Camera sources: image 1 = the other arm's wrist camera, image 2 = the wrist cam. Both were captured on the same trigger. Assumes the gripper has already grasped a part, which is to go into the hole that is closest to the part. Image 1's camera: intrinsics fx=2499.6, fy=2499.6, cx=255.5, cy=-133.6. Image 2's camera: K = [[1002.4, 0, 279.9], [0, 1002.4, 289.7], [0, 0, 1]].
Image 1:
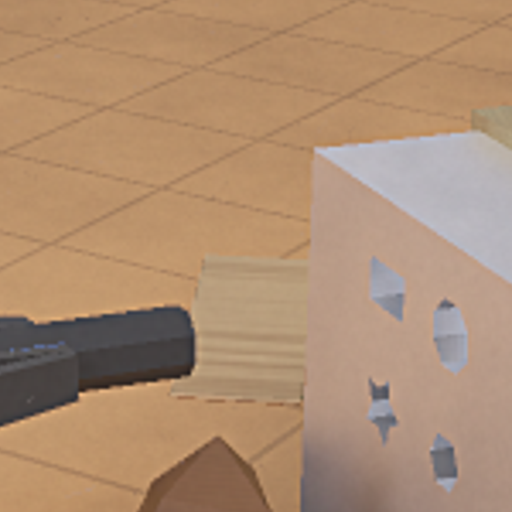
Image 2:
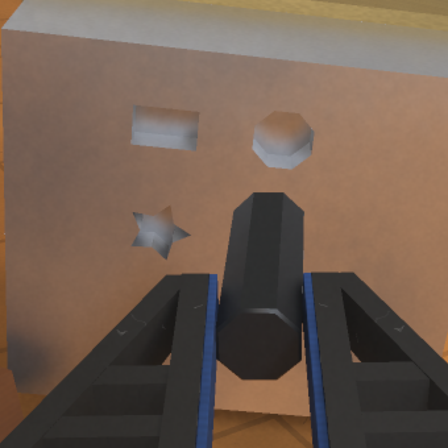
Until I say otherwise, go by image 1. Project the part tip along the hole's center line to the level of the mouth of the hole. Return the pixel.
(440, 304)
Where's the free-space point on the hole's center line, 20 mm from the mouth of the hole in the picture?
(315, 356)
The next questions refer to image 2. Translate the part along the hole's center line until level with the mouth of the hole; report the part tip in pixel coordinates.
(265, 117)
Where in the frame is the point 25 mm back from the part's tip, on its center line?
(259, 334)
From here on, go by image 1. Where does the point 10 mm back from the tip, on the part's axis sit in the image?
(112, 350)
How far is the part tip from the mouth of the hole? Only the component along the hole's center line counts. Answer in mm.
37.1 mm
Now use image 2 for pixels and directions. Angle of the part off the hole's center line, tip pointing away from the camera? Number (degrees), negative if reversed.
-0.7
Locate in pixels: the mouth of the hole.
(283, 140)
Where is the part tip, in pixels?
(269, 222)
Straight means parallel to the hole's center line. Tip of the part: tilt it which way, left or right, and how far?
3.0° to the left
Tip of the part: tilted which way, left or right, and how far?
3.0° to the right
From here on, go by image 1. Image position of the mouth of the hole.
(450, 336)
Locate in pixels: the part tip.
(186, 340)
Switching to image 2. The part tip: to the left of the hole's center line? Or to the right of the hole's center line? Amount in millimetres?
Left, 2.6 mm
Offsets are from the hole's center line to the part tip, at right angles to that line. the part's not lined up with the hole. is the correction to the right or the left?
to the right
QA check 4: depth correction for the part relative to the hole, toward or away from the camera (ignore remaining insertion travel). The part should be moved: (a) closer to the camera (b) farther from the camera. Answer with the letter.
b
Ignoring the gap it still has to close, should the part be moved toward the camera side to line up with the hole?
No
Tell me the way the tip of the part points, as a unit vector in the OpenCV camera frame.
[0.03, -0.51, 0.86]
